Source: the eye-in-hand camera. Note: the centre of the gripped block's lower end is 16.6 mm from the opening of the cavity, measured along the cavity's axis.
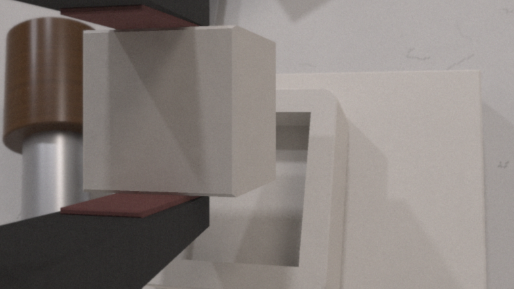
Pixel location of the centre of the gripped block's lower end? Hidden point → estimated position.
(212, 111)

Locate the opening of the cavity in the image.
(231, 183)

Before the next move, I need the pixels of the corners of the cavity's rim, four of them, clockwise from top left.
(173, 112), (310, 111), (298, 267), (149, 257)

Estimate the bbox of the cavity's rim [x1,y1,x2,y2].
[149, 111, 310, 267]

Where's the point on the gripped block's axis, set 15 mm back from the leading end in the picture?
(183, 111)

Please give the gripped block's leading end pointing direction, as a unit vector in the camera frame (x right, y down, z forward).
[0.22, 0.00, 0.98]

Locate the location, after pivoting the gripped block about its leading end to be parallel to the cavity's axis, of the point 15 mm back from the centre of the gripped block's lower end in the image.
(183, 84)

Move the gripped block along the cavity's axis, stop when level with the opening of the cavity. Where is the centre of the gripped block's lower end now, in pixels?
(237, 134)

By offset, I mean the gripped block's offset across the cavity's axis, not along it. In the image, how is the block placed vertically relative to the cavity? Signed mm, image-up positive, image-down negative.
+12.3 mm

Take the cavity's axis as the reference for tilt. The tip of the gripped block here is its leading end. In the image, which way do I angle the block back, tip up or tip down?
Tip down

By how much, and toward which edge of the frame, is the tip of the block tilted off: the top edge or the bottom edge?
20.1° toward the top edge

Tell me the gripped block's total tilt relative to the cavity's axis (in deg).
20.1°
